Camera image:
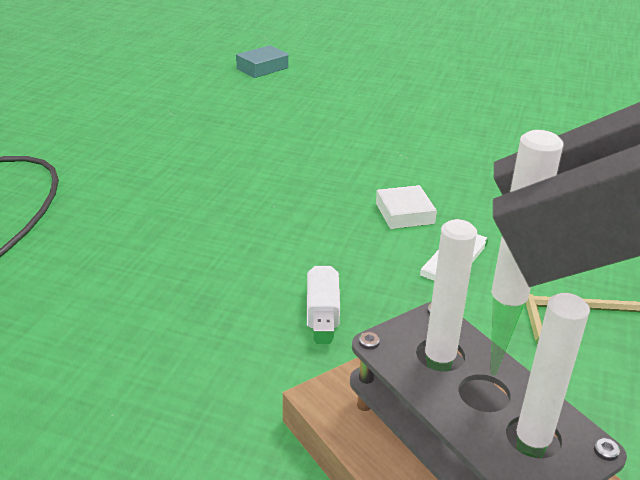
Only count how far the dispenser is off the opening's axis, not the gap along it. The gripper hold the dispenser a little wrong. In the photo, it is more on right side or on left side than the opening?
Right side
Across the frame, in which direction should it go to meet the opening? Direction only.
left
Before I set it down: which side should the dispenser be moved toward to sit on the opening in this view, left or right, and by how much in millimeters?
Left, 1.4 millimeters
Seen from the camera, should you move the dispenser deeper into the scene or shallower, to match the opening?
Shallower
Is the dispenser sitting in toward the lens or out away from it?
out
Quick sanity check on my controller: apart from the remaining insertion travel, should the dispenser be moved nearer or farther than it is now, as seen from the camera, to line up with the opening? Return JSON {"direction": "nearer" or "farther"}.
{"direction": "nearer"}
